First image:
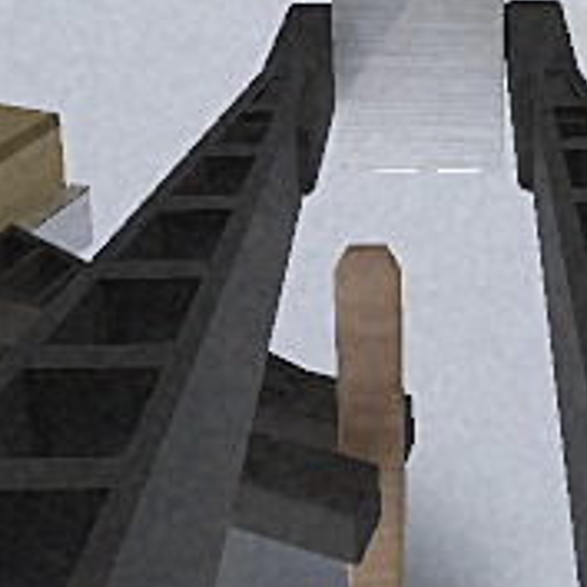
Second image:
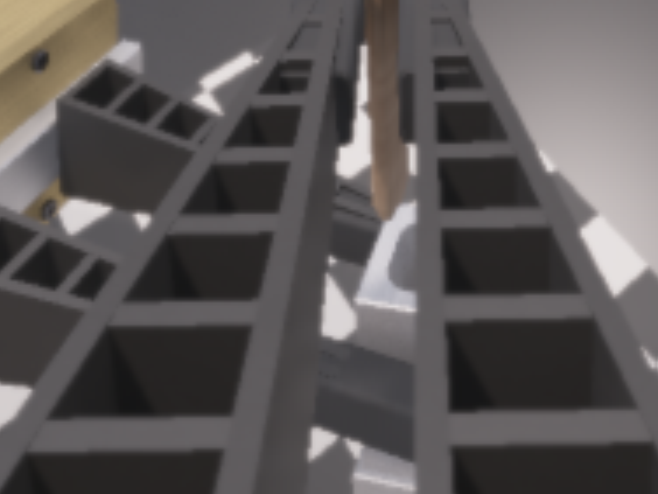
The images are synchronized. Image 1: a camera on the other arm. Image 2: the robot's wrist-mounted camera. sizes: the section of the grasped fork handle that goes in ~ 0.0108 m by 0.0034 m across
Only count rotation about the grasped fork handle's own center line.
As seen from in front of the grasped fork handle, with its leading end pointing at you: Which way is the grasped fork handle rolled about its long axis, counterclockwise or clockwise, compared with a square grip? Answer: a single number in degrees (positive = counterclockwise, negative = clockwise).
20

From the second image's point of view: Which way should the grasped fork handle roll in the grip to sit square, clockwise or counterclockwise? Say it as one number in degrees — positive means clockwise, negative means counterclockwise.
-20

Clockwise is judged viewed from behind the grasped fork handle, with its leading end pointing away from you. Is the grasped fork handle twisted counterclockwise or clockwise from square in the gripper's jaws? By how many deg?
20 degrees clockwise

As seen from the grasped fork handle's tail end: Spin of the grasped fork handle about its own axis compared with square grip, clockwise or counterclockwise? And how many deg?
20 degrees clockwise

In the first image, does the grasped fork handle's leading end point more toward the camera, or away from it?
toward
